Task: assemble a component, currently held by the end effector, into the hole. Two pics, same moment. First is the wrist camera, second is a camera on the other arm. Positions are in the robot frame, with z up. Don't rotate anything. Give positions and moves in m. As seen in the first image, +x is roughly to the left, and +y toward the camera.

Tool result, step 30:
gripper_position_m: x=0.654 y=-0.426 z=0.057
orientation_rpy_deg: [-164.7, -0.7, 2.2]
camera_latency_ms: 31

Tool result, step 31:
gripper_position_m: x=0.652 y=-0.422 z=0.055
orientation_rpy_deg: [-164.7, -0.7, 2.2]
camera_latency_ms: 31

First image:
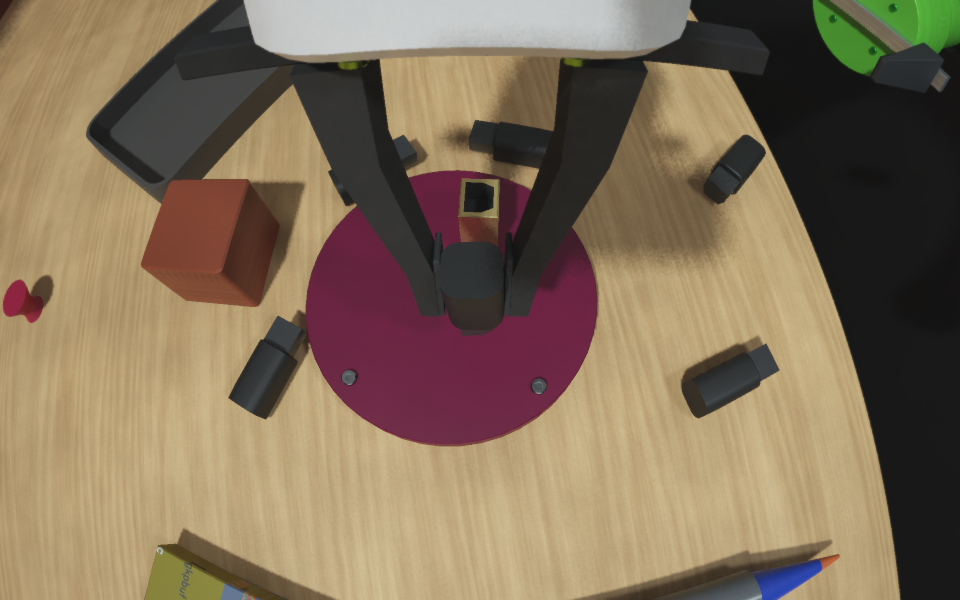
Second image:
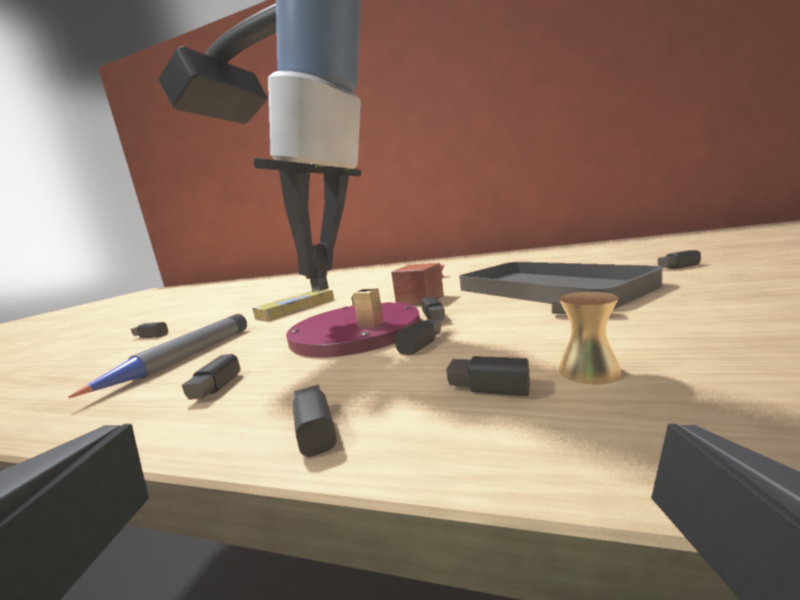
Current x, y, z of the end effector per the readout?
x=0.652 y=-0.422 z=0.055

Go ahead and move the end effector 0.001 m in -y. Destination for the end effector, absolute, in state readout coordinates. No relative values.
x=0.652 y=-0.423 z=0.055

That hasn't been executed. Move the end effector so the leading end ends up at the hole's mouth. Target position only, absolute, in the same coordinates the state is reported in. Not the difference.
x=0.654 y=-0.467 z=0.053
